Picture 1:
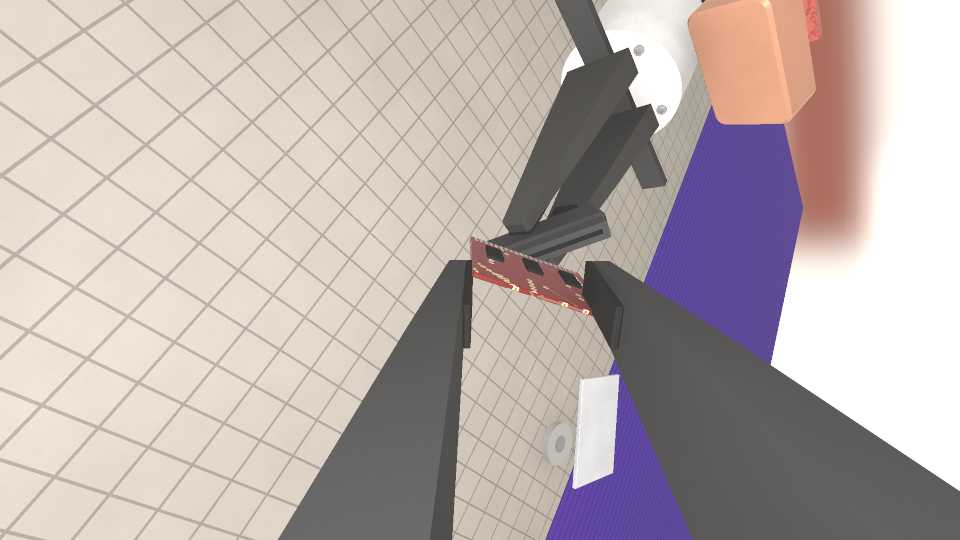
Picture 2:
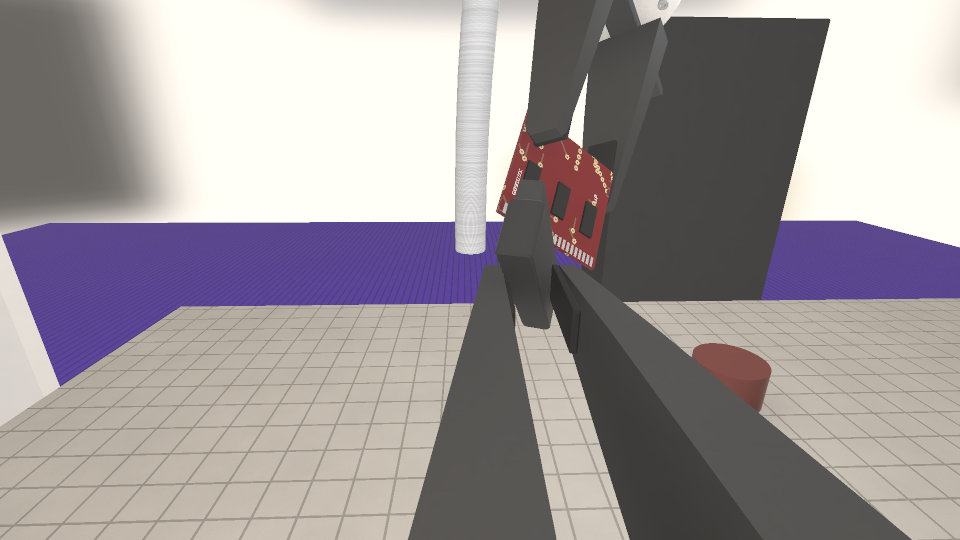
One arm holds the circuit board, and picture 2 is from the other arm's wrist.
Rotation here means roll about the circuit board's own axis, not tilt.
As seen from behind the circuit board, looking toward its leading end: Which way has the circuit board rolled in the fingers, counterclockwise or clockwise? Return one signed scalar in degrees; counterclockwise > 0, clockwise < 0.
-19

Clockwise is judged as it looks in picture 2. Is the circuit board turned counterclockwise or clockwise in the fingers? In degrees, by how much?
Counterclockwise, 19°

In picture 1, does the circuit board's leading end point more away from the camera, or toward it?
Away

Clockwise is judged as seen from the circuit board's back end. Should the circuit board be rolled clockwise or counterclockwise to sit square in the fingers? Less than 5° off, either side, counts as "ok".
Counterclockwise

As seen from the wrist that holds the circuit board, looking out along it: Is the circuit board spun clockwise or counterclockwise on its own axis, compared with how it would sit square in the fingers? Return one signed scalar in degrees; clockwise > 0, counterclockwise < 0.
19
